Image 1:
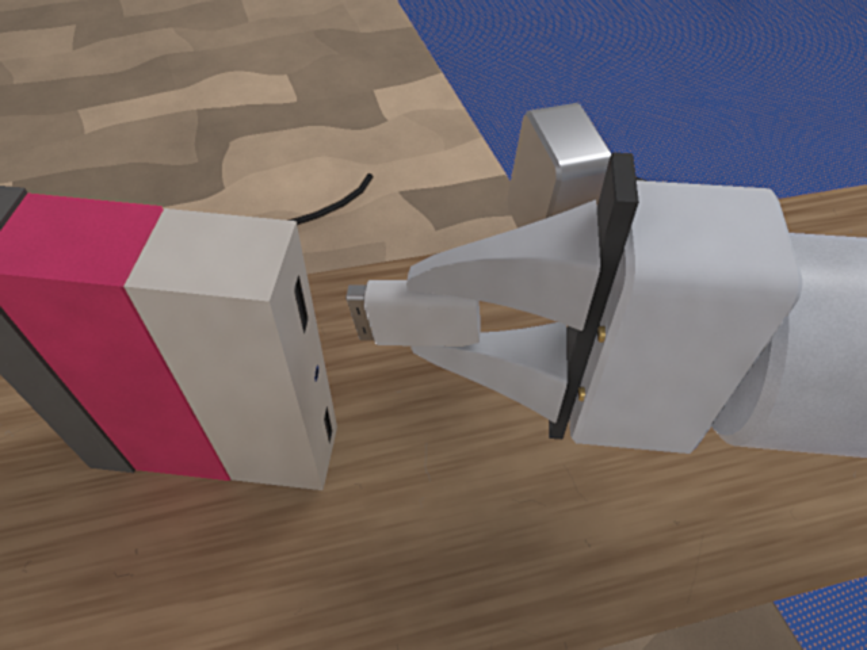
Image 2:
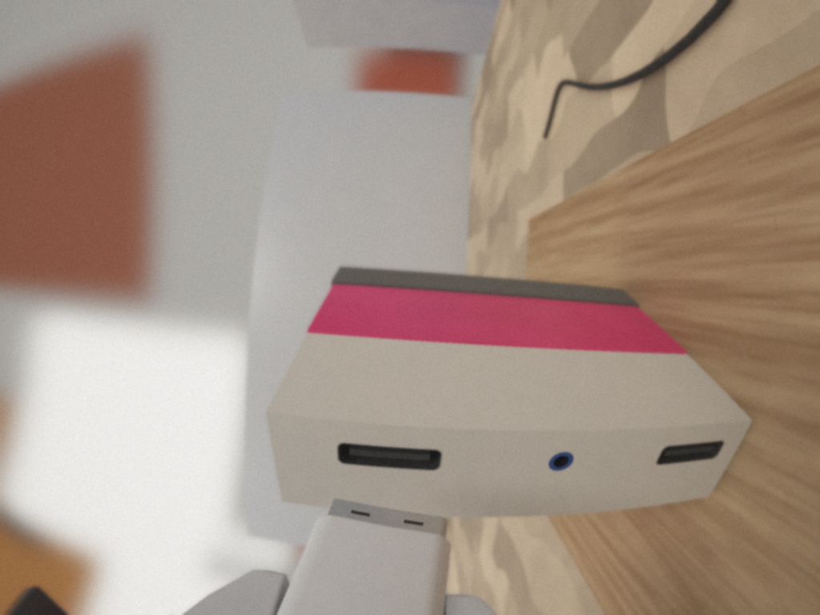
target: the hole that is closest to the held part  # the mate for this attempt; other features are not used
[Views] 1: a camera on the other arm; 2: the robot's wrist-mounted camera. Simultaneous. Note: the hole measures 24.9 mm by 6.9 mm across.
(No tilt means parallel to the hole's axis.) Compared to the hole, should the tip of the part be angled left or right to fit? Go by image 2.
Left.

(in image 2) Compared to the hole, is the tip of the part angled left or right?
Right.

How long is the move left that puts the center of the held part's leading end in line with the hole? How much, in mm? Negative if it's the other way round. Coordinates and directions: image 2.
1.1

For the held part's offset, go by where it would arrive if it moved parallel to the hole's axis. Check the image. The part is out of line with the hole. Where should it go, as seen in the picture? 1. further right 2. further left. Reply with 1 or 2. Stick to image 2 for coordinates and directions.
2

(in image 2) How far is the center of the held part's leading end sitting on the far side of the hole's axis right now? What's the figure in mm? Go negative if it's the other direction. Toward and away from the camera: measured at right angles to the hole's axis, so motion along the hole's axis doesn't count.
0.4

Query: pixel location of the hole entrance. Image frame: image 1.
(301, 305)

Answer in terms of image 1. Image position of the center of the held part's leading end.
(354, 313)

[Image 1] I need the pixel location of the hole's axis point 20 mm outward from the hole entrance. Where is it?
(359, 311)

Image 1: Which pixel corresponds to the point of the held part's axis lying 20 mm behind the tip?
(412, 314)

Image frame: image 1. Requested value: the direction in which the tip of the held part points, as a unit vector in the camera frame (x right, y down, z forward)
[-0.99, -0.01, 0.14]

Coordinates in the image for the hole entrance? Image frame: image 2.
(389, 457)

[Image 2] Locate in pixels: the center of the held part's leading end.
(388, 517)

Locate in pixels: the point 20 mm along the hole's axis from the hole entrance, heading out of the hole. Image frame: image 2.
(383, 521)

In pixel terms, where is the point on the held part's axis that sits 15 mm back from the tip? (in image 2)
(373, 575)

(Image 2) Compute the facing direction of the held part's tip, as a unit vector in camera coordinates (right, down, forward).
[0.15, -0.36, 0.92]

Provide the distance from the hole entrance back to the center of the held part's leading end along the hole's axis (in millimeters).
18.3

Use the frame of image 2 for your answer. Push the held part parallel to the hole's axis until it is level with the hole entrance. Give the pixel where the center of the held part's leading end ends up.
(393, 458)

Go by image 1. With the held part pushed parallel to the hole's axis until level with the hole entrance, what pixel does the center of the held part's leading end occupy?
(301, 308)
